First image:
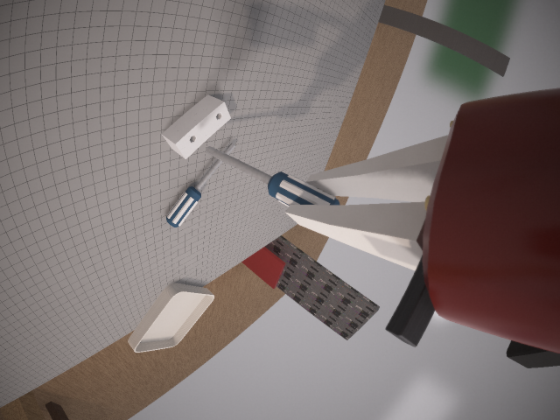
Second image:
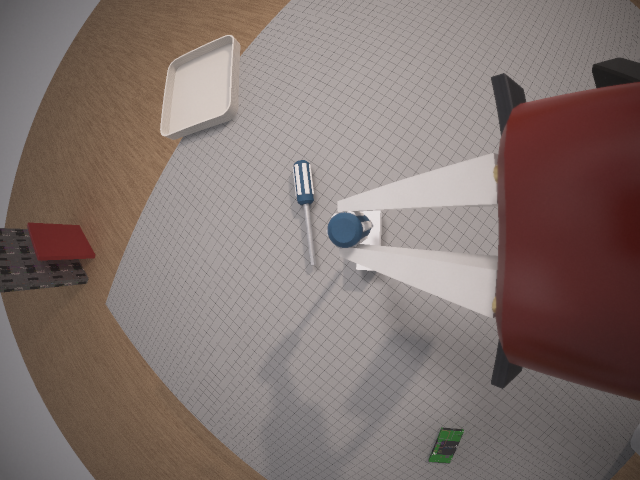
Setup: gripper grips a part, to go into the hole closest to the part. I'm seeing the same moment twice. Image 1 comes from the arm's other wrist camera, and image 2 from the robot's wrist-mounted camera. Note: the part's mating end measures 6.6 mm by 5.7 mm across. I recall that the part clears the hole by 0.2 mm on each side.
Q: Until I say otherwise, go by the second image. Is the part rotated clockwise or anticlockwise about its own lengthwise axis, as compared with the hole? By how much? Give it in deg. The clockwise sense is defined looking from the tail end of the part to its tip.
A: Unclear from this view: probably between 12° clockwise and 24° anticlockwise. I'd look again from closer, or from another side.

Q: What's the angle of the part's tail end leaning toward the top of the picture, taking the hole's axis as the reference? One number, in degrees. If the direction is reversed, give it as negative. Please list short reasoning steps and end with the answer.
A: Tip at [368, 223]
50 mm back along its center line: [361, 225]
If it were straight, that would be at [361, 218]
The difference has a component of 6.6 px toward the bottom of the picture
At about 1.36 px/mm, that's 6.6 / 1.36 = 4.9 mm
Its tail end leans asin(4.9 / 50) = 6° that way, so its tip points toward the top of the picture
=> -6

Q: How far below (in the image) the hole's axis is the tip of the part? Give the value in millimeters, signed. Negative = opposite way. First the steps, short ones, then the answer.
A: Tip at [368, 223], hole at [369, 225]
Gap along the axis ≈ 24.5 mm
Pushed straight in, it lands at [371, 225]
Its miss has a component of 0.9 px toward the top of the picture
Scale that way ≈ 1.01 px/mm
Offset = 0.9 / 1.01 = 0.9 mm
=> -0.9
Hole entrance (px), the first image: [193, 139]
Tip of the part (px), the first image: [207, 149]
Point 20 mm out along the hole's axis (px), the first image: [206, 147]
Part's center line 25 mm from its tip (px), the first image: [229, 159]
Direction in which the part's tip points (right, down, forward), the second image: [0.27, -0.09, 0.96]
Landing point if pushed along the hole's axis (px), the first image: [191, 138]

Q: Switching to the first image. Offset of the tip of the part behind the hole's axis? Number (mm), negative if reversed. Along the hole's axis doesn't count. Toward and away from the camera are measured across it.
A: -1.7

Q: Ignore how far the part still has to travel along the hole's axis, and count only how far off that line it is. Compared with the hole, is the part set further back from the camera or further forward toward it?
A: Further forward
